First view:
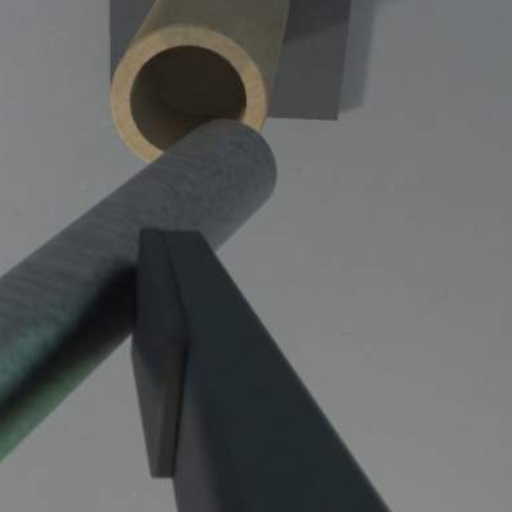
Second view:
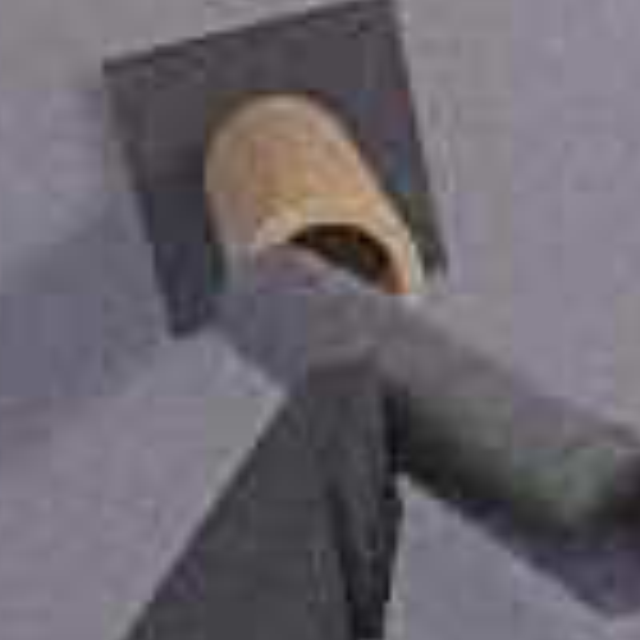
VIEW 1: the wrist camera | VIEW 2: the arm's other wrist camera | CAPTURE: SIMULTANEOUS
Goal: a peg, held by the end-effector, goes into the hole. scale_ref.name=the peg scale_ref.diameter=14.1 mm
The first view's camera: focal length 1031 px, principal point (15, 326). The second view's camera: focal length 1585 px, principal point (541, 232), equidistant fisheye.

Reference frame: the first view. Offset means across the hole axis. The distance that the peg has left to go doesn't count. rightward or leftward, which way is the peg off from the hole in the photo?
rightward
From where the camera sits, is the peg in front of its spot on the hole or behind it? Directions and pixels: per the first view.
behind
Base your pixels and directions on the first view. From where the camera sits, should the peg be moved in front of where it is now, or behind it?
in front
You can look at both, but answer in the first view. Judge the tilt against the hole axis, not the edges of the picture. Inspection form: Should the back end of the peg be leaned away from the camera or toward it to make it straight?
The back end should be leaned 4° toward the camera.
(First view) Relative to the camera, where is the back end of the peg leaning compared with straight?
Away from the camera
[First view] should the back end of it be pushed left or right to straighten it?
right
